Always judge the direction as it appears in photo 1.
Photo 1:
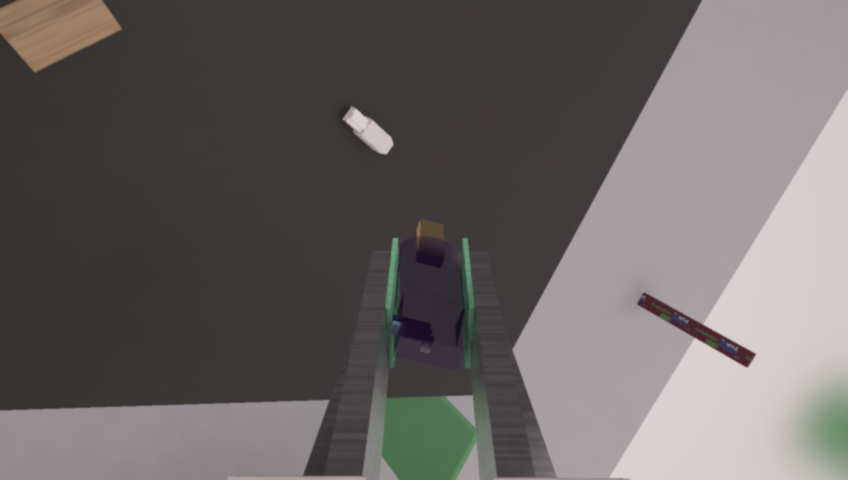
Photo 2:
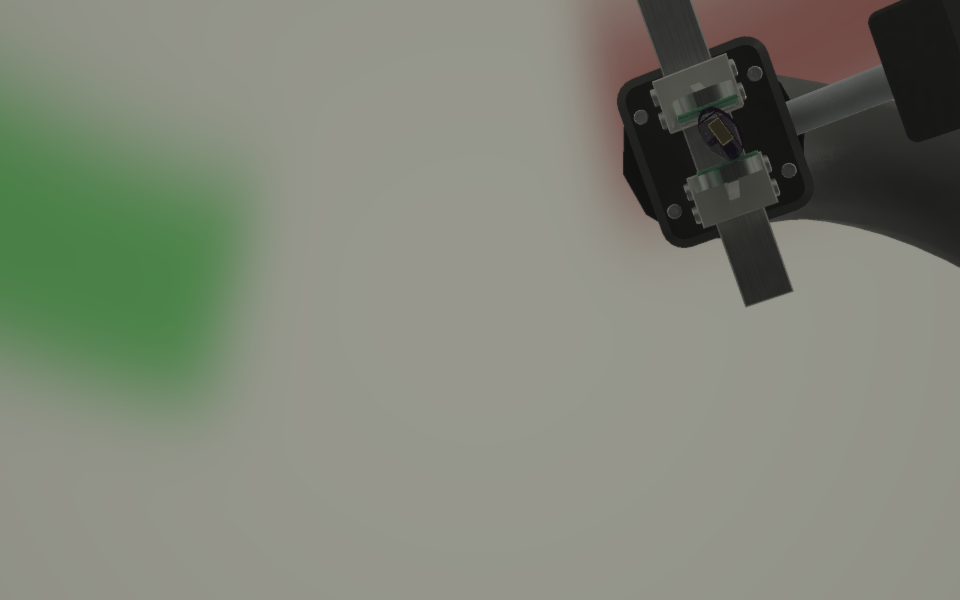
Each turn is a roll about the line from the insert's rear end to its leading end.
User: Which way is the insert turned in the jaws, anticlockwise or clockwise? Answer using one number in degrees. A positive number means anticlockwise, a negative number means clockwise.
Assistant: -16.5
